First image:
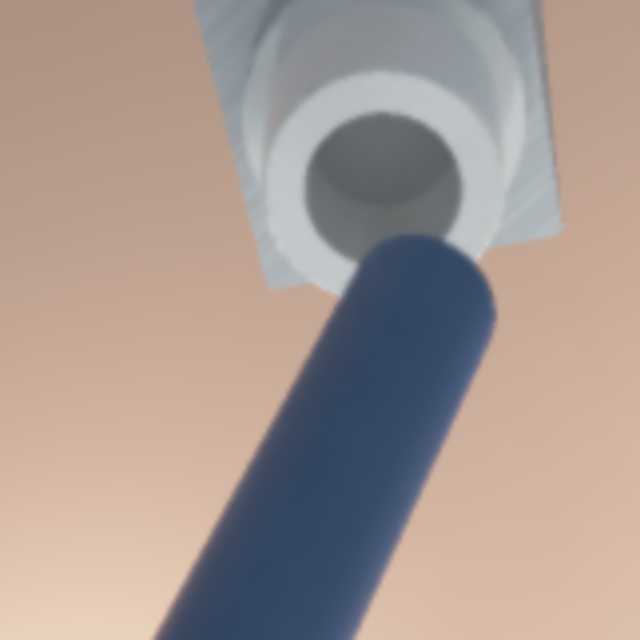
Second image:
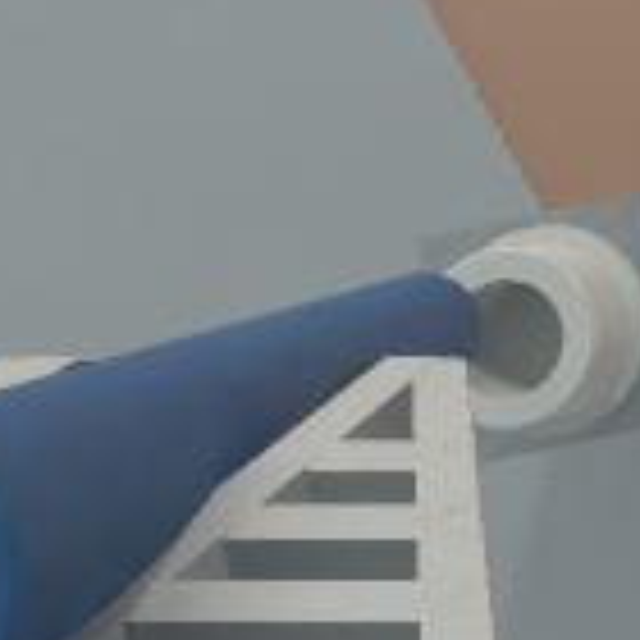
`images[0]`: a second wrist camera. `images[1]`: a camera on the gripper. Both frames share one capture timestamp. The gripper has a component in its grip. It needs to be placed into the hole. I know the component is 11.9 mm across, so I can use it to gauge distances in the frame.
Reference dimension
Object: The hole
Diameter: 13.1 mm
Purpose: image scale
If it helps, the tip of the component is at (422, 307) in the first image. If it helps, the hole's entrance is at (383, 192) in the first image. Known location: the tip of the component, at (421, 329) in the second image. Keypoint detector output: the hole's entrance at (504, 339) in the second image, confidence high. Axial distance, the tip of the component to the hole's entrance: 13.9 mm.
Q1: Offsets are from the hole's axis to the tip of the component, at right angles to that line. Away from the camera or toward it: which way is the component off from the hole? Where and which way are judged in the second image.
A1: away
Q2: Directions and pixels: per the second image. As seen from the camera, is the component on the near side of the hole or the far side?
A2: far
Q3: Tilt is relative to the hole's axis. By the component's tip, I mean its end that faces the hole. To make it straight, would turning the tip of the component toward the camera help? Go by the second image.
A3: Yes
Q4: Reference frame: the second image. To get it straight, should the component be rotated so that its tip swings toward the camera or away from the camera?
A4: Toward the camera
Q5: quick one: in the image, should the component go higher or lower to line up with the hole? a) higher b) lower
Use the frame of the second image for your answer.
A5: b
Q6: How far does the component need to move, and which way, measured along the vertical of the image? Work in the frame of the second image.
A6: 2.8 mm toward the bottom
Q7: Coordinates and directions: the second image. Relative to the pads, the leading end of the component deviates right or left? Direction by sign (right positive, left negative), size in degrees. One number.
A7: -15.2
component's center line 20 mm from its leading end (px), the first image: (351, 448)
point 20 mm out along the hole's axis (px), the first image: (381, 322)
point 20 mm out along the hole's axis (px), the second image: (426, 356)
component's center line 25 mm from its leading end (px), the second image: (377, 350)
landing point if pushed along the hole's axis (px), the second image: (476, 319)
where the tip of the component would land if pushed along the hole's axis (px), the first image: (421, 217)
